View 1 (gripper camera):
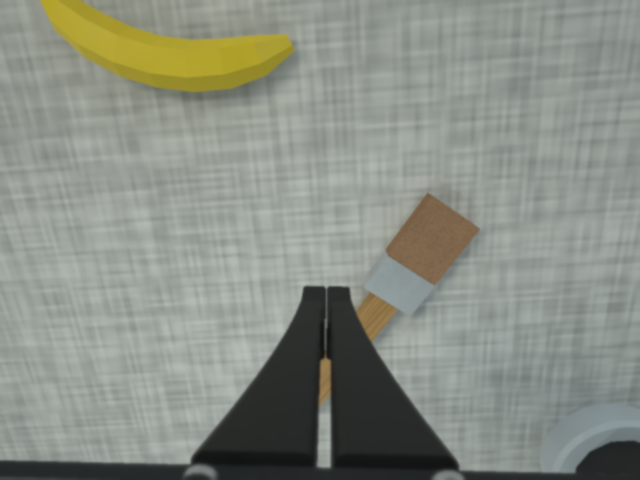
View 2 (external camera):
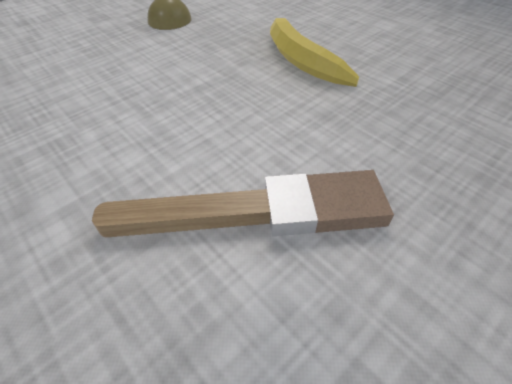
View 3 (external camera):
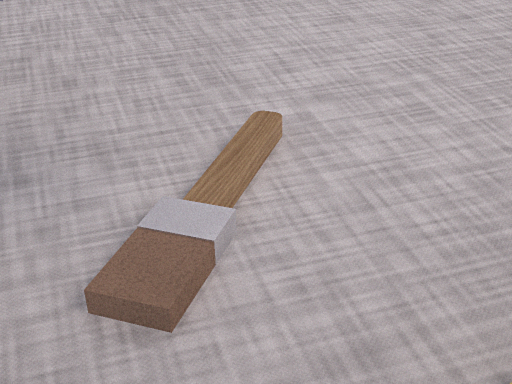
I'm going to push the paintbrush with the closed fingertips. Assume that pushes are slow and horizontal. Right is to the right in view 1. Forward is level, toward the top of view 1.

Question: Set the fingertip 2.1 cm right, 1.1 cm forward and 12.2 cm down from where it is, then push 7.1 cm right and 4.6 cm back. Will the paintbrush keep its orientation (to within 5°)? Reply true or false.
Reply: false
